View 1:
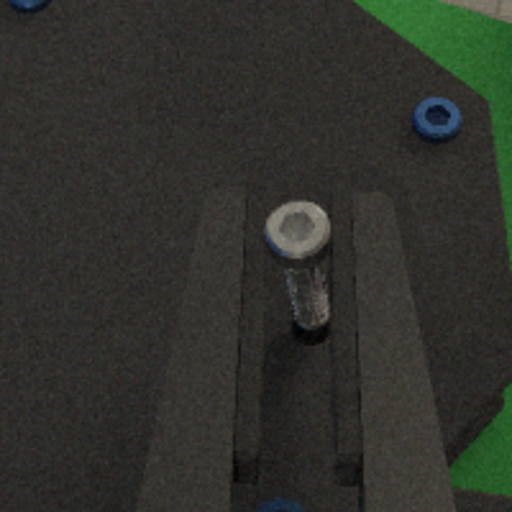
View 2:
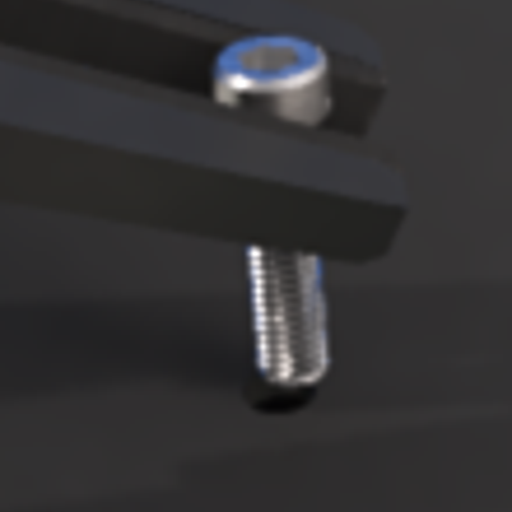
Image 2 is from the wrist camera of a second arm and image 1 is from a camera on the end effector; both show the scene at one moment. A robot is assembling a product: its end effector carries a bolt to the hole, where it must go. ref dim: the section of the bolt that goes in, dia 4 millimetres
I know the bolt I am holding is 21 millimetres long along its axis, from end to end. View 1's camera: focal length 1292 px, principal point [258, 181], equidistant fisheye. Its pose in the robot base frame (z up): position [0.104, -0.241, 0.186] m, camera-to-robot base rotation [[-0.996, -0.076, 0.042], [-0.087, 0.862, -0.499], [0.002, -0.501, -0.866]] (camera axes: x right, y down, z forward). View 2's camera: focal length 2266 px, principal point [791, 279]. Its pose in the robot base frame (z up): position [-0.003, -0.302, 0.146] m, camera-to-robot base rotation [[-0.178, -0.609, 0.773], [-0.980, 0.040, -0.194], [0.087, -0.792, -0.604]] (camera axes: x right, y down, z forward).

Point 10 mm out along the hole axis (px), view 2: [271, 258]
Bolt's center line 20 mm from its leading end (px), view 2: [269, 67]
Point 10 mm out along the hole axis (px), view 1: [314, 288]
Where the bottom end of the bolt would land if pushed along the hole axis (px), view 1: [310, 319]
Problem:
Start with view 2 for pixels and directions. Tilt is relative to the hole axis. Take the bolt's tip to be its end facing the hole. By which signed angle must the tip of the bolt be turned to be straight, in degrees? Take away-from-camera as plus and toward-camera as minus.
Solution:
+6°
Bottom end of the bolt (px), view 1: [311, 313]
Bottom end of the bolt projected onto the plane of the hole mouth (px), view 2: [295, 389]
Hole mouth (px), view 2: [279, 390]
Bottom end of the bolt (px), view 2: [293, 368]
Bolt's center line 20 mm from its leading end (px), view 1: [297, 229]
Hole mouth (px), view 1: [310, 327]
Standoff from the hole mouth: 0.0017 m
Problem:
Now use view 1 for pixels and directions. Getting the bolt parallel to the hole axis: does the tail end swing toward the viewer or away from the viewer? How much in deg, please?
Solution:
Away, 1°
